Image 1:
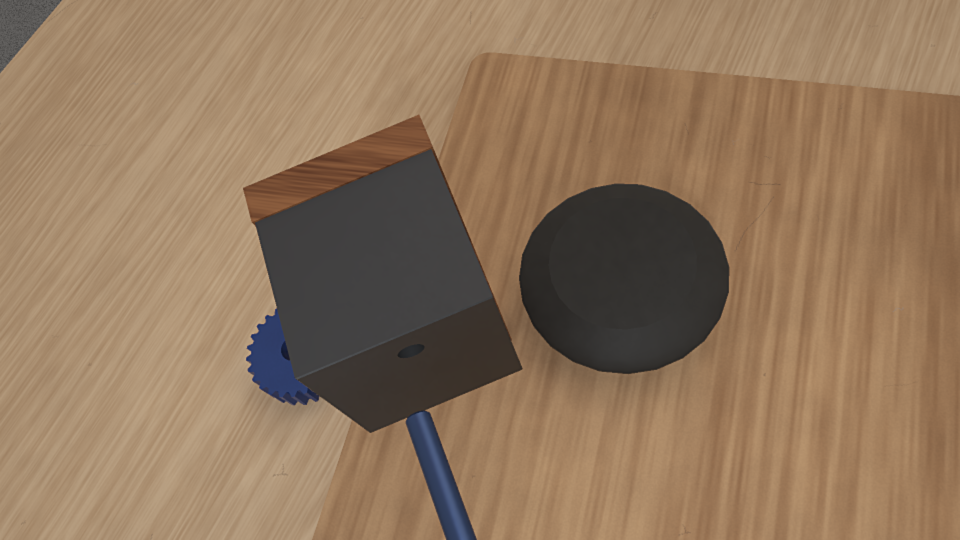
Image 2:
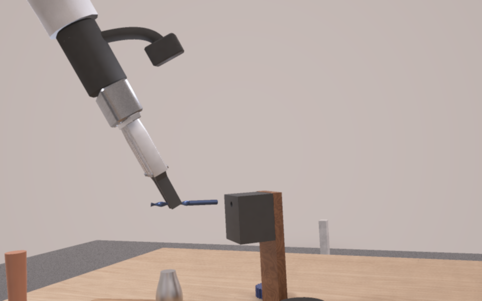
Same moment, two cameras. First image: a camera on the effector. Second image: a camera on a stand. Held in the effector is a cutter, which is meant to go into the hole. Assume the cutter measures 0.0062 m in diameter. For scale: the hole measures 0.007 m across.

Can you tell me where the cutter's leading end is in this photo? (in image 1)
(417, 415)
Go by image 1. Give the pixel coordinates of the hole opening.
(411, 351)
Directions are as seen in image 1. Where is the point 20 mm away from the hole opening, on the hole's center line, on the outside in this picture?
(436, 425)
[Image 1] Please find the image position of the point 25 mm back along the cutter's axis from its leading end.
(454, 518)
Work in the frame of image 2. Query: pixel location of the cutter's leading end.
(217, 202)
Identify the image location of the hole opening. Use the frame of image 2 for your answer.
(231, 204)
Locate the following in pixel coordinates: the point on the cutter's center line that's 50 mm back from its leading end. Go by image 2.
(177, 203)
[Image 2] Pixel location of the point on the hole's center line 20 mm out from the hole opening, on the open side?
(216, 205)
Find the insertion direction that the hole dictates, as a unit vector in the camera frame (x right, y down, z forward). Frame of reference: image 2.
[0.93, -0.04, 0.37]
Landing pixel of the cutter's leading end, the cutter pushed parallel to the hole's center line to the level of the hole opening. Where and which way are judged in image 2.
(230, 200)
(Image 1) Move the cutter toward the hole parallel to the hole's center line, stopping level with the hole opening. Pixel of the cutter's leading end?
(395, 350)
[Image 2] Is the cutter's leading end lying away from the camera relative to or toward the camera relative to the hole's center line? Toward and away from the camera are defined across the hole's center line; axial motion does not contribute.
Away
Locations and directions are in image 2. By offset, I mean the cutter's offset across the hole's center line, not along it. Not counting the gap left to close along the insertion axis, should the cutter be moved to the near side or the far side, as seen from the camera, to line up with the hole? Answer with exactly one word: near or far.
near
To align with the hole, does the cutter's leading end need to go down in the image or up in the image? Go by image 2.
Down
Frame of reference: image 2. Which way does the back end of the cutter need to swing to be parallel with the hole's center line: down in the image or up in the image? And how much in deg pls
Down, 3 degrees
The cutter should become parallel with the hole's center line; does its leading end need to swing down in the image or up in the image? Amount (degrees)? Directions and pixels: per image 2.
Up, 3 degrees
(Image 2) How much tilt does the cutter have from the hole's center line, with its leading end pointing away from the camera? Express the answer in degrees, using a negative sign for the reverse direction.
2
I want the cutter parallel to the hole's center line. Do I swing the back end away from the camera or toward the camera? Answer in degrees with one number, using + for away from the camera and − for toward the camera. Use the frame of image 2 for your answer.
2
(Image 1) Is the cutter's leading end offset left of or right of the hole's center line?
Left
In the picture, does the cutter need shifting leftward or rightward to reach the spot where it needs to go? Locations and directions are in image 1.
It needs shifting rightward.
